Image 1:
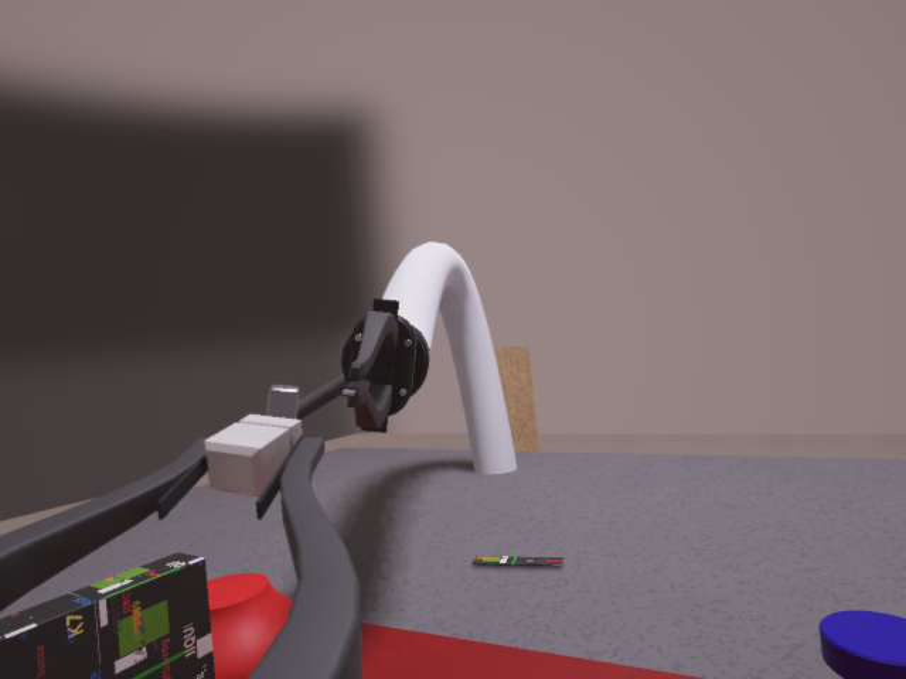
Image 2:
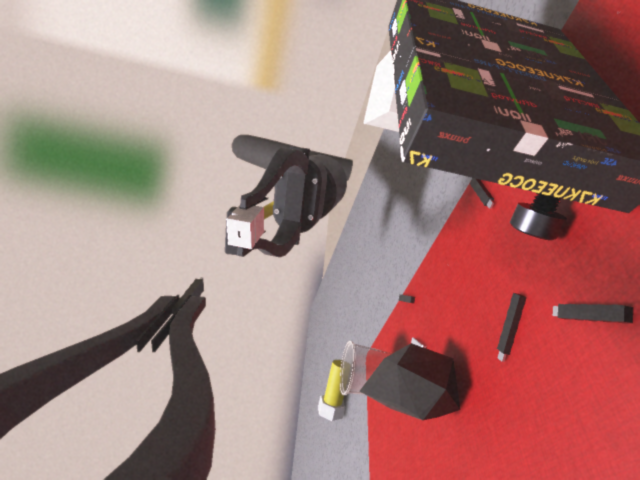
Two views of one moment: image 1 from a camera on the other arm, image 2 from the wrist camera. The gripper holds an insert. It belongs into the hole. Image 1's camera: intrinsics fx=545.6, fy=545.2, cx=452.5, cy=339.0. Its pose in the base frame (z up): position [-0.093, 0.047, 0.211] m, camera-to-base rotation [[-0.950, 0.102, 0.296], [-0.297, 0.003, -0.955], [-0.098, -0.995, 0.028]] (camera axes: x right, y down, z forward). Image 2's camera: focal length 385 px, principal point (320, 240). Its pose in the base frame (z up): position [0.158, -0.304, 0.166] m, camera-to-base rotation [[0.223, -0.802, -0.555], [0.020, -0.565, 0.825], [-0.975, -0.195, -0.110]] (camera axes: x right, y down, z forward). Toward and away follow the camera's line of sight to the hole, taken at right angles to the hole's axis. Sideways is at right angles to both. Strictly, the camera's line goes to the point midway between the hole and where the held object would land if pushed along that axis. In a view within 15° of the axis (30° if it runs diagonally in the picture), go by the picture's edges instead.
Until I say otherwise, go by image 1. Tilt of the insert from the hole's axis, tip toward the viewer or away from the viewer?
Toward
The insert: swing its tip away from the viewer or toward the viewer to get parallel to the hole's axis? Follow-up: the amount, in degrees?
Away, 20.2°
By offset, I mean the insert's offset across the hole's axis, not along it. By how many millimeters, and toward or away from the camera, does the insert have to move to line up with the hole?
3.8 mm away from the camera.
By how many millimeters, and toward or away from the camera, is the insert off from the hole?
3.8 mm toward the camera.
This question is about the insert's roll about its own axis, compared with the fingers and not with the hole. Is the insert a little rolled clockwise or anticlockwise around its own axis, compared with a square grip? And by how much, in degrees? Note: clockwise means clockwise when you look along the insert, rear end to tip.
Hard to tell from this view: probably between 19.0° clockwise and 11.0° anticlockwise. A closer look or another angle would help.
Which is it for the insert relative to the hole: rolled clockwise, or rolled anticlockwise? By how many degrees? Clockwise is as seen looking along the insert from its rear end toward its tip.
Hard to tell from this view: probably between 0.0° and 30.0° anticlockwise. A closer look or another angle would help.
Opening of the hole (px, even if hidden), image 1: (278, 439)
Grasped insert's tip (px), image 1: (348, 393)
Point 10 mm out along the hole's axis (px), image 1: (294, 427)
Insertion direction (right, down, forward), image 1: [-0.27, 0.23, -0.94]
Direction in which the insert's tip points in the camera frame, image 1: [0.01, 0.02, -1.00]
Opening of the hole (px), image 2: (239, 234)
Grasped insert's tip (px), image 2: (202, 281)
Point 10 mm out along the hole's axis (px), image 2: (232, 242)
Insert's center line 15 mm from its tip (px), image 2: (193, 293)
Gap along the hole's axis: 44.1 mm
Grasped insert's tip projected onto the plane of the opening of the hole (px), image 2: (237, 238)
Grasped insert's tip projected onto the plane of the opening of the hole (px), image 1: (287, 436)
